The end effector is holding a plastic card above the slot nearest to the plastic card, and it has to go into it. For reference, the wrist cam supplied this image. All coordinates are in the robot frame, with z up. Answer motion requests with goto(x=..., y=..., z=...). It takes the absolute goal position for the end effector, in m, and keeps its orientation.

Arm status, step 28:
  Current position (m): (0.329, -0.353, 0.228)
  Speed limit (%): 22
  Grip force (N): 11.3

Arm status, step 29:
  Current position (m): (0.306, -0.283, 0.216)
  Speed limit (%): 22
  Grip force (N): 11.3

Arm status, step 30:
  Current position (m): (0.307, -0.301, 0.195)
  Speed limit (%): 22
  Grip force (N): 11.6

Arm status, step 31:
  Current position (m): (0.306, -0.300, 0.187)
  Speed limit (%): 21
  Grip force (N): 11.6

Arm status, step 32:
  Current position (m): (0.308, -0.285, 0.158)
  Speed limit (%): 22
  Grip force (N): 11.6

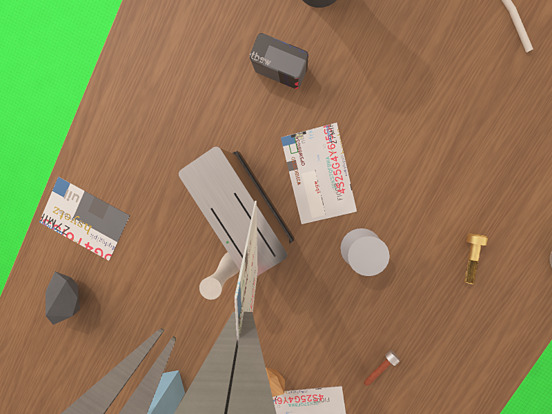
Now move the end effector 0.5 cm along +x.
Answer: goto(x=0.313, y=-0.285, z=0.158)

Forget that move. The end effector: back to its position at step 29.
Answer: goto(x=0.306, y=-0.283, z=0.216)
